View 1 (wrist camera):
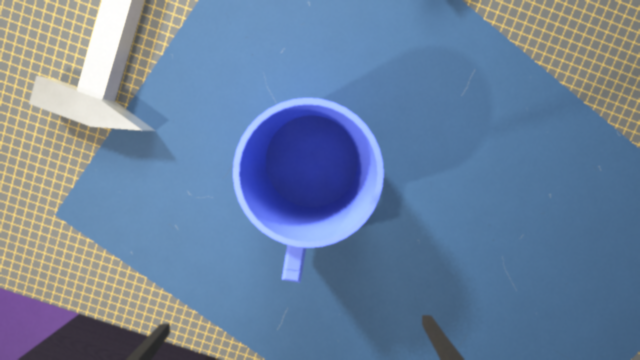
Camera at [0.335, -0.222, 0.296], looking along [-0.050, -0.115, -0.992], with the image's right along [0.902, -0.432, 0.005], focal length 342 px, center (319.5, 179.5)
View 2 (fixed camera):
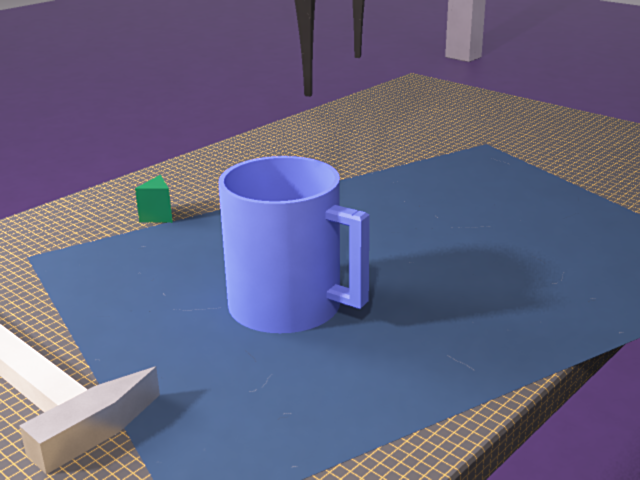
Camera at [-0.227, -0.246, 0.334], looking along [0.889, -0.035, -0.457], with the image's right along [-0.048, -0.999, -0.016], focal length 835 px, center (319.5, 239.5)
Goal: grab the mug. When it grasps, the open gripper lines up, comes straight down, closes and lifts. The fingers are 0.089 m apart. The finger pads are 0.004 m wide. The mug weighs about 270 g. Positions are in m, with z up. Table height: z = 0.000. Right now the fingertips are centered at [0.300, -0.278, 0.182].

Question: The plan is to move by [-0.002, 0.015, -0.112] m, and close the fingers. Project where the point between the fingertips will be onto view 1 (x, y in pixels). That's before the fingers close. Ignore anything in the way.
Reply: [294, 216]

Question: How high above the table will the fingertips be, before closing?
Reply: 0.071 m

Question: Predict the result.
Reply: It's held firmly, and lifts cleanly.

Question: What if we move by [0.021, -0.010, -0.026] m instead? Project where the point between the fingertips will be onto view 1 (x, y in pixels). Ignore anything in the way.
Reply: [354, 290]

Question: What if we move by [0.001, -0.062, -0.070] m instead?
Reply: [352, 347]

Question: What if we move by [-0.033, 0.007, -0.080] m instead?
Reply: [248, 262]

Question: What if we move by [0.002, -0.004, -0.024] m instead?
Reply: [308, 299]
